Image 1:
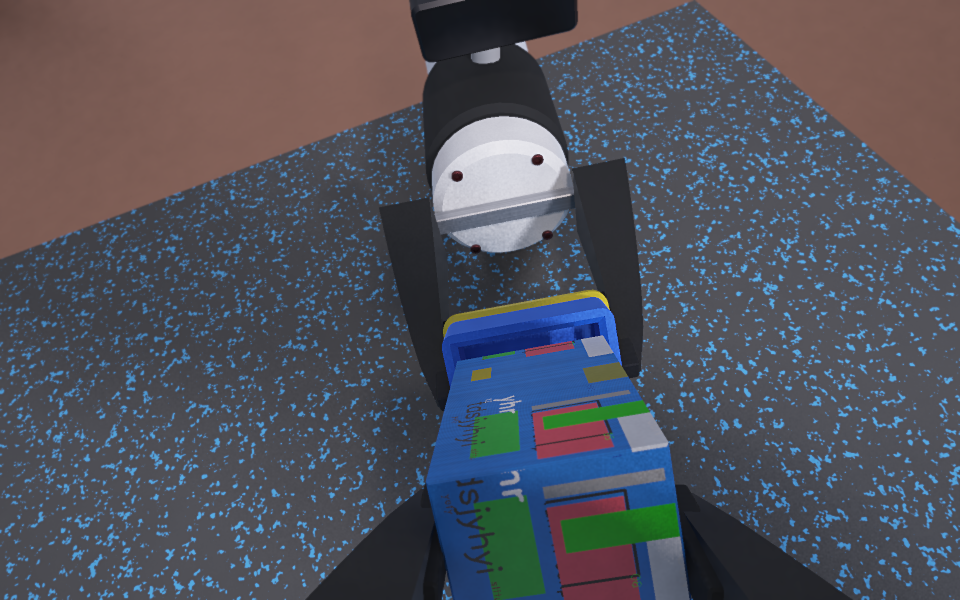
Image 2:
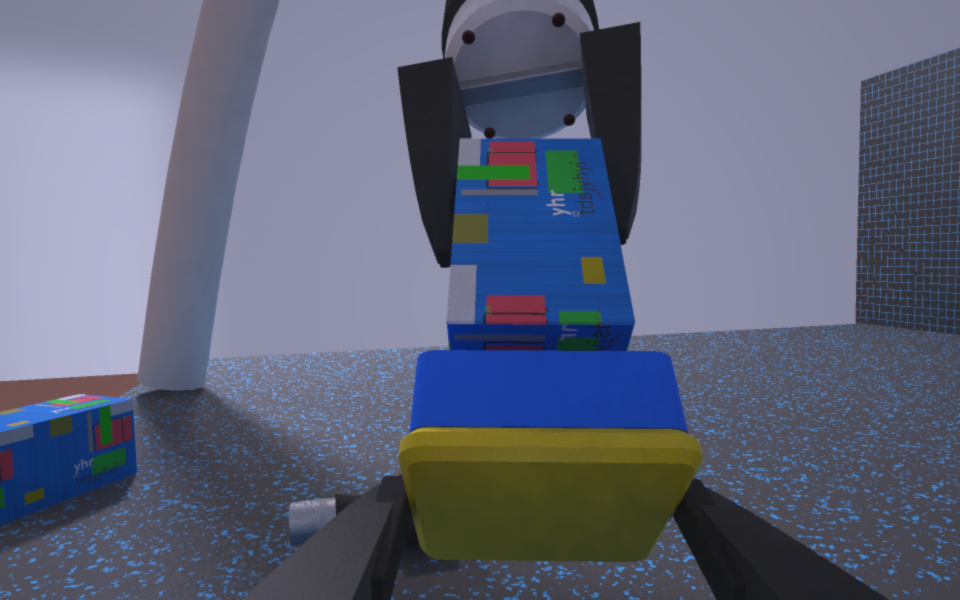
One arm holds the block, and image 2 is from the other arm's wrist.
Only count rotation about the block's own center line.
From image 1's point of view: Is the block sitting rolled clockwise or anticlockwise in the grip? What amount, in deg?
11° anticlockwise
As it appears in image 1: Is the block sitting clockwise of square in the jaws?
No
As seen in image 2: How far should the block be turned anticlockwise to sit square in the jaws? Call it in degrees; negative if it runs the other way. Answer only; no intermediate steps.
11
